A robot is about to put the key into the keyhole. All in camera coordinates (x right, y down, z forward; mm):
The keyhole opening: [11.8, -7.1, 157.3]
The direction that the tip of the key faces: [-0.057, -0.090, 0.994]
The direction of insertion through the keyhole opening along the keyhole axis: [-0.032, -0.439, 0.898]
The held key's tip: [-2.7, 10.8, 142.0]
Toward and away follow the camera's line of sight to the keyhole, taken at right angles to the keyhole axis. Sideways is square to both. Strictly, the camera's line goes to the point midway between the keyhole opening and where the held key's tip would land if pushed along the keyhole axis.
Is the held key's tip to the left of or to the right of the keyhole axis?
Left
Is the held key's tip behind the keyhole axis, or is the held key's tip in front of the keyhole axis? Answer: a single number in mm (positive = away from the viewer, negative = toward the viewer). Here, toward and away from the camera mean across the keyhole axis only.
7
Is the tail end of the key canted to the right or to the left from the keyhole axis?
Right
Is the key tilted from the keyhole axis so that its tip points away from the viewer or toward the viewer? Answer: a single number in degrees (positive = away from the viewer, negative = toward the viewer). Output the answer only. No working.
21
